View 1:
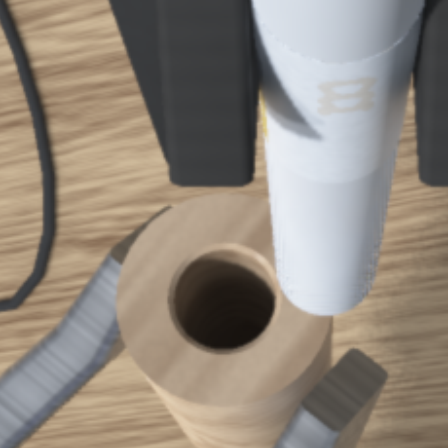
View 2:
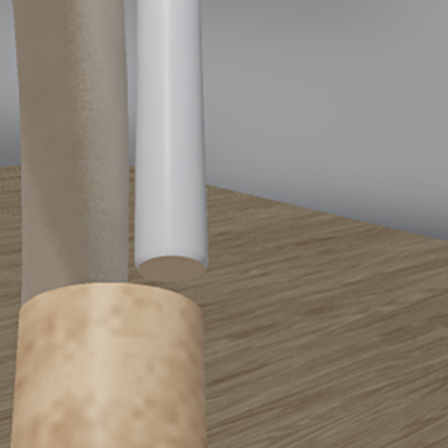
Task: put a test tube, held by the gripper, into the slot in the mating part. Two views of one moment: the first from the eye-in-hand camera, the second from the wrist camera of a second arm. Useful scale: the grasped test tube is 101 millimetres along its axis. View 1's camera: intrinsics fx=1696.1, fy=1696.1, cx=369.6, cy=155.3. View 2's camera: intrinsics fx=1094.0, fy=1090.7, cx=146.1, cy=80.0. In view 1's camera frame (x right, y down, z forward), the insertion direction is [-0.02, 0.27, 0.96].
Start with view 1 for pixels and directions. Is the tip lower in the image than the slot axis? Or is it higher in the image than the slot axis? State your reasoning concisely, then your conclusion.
Tip at x=326, y=268, slot at x=224, y=298
Gap along the axis ≈ 9.4 mm
Pushed straight in, it lands at x=326, y=287
Its miss has a component of 11.5 px toward the top of the picture
Scale that way ≈ 9.54 px/mm
Offset = 11.5 / 9.54 = 1.2 mm
So: higher

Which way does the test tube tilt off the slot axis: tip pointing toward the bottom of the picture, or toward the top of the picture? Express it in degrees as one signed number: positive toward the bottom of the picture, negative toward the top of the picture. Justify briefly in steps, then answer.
Tip at x=326, y=268
50 mm back along its center line: x=332, y=114
If it were straight, that would be at x=325, y=118
The difference has a component of 4.4 px toward the top of the picture
At about 13.72 px/mm, that's 4.4 / 13.72 = 0.3 mm
Its back end leans asin(0.3 / 50) = 0° that way
So: 0

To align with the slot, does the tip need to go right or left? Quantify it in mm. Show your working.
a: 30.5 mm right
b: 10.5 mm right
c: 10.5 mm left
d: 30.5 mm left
Tip at x=326, y=268, slot at x=224, y=298
Gap along the axis ≈ 9.4 mm
Pushed straight in, it lands at x=326, y=287
Its miss has a component of 101.7 px right
Scale that way ≈ 9.71 px/mm
Offset = 101.7 / 9.71 = 10.5 mm
So: c

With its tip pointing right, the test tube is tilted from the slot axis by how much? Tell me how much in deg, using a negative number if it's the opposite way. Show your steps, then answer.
Tip at x=326, y=268
50 mm back along its center line: x=332, y=114
If it were straight, that would be at x=325, y=118
The difference has a component of 7.2 px right
At about 14.36 px/mm, that's 7.2 / 14.36 = 0.5 mm
Its back end leans asin(0.5 / 50) = 1° that way, so its tip points left
So: -1
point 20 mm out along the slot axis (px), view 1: x=211, y=256
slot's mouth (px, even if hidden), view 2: x=111, y=317
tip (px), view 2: x=171, y=269
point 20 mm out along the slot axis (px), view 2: x=114, y=172
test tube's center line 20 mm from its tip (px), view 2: x=170, y=138
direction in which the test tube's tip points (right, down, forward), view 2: [0.00, 0.84, -0.55]
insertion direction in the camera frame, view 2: [0.00, 0.84, -0.54]
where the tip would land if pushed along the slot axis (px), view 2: x=172, y=338
